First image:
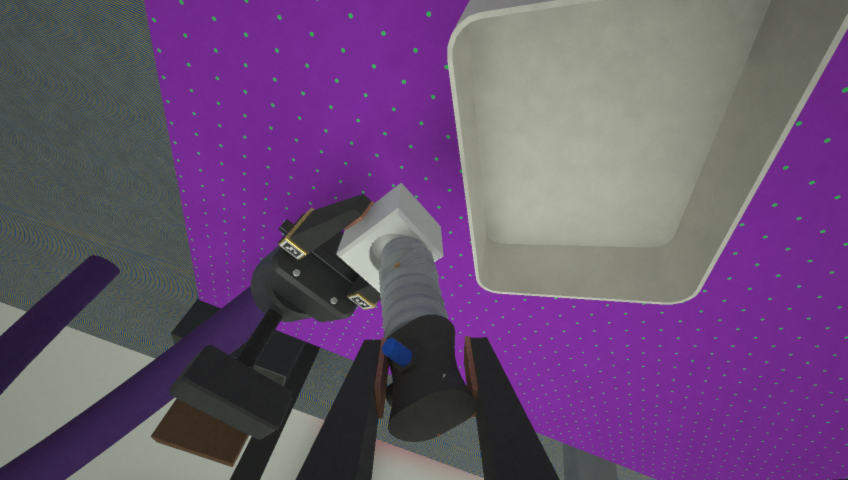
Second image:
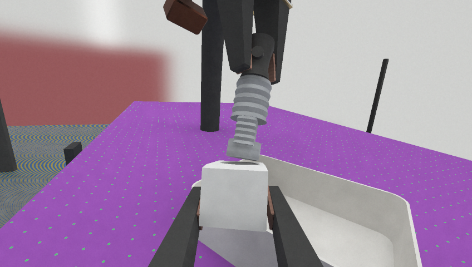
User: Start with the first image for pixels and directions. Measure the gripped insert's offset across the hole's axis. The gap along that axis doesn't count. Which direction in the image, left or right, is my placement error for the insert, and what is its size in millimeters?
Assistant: Right, 4.9 mm

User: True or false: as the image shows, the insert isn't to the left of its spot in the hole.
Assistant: True

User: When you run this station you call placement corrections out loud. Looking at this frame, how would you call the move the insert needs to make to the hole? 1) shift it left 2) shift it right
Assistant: 1

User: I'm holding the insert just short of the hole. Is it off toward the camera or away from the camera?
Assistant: It's off toward the camera.

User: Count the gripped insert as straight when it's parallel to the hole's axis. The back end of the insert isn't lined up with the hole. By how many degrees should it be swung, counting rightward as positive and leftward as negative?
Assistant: -8°

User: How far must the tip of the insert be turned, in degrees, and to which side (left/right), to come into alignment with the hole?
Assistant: 8 degrees, right

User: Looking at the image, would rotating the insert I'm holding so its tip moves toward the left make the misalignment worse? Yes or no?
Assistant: Yes
